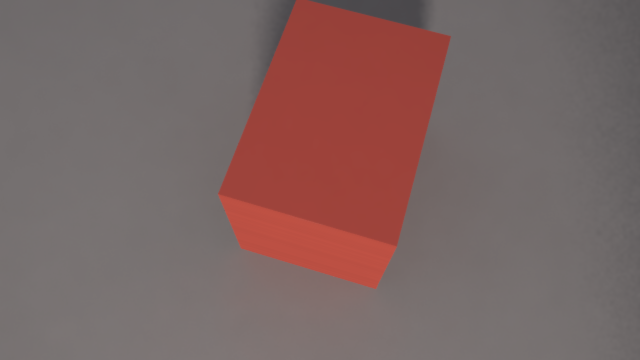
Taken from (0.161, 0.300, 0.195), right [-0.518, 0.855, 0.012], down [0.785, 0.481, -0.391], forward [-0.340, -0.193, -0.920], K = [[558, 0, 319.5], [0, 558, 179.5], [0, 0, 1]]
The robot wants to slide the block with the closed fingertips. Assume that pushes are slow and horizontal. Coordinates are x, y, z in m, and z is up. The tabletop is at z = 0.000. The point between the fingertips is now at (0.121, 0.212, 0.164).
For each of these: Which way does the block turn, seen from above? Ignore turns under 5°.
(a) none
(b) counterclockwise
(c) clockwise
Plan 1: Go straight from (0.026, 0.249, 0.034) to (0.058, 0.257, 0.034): a
